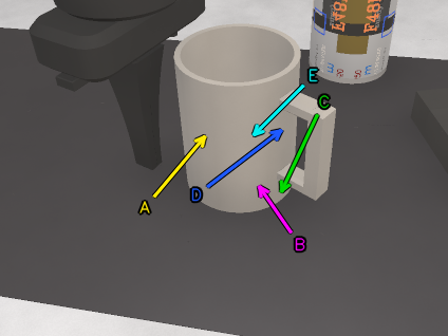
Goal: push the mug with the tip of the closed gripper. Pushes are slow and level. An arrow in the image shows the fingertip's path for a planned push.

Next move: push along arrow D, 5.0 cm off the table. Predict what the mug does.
It slides, and turns counterclockwise by about 30° (seen from above).
